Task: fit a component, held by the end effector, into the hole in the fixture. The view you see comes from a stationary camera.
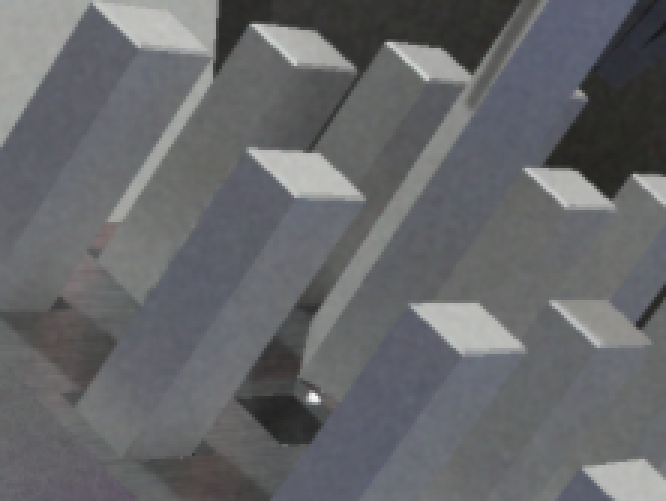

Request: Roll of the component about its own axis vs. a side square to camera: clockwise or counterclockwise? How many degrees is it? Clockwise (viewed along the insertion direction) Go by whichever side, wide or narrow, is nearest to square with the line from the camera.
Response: counterclockwise, 11 deg
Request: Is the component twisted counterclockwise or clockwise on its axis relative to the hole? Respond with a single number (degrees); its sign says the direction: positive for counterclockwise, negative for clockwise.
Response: 35
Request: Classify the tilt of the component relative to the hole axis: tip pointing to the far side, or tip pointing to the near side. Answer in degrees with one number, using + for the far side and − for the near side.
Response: 6
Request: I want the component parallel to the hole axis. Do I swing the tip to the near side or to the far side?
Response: near side
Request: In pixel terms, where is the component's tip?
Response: [332, 367]
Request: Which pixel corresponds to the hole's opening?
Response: [290, 411]
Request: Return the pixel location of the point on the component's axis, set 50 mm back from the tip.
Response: [503, 112]
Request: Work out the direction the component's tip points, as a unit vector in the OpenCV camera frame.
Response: [-0.52, 0.71, 0.48]
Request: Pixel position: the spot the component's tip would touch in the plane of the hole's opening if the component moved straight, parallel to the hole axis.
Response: [302, 410]
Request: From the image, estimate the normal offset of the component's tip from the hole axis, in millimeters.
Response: 3.5 mm
